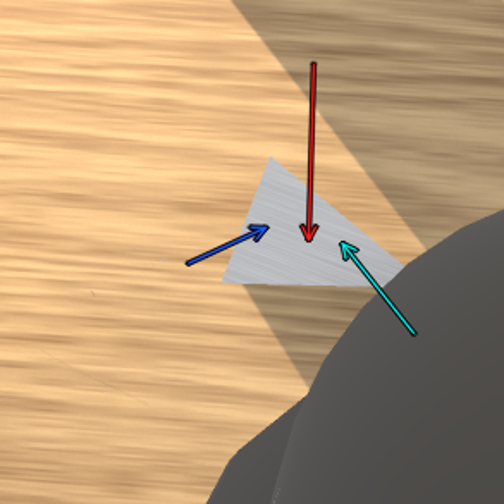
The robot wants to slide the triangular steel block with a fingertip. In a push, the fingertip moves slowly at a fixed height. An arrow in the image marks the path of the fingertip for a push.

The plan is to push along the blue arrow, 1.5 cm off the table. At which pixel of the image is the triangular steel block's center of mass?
[309, 243]

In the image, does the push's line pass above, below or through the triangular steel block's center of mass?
Above it

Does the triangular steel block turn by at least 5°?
Yes.
